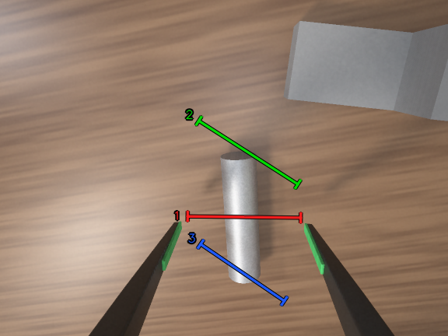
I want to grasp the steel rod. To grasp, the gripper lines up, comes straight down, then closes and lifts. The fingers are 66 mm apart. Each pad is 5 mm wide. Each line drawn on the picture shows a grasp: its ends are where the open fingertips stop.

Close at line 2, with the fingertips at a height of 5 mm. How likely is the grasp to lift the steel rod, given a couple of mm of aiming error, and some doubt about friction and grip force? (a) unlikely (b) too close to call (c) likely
a
